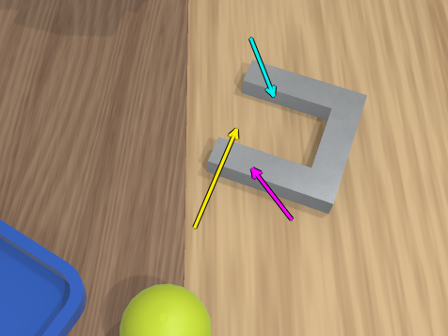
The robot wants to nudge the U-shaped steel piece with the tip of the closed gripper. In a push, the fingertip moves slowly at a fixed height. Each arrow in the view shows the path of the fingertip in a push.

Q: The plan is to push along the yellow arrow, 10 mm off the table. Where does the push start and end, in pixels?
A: From [194, 227] to [236, 129]

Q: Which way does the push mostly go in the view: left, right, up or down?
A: up

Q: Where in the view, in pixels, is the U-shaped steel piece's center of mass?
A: [299, 136]

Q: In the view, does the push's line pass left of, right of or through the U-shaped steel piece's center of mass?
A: Left of it

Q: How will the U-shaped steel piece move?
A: It slides, and turns clockwise by about 25° (seen from above).
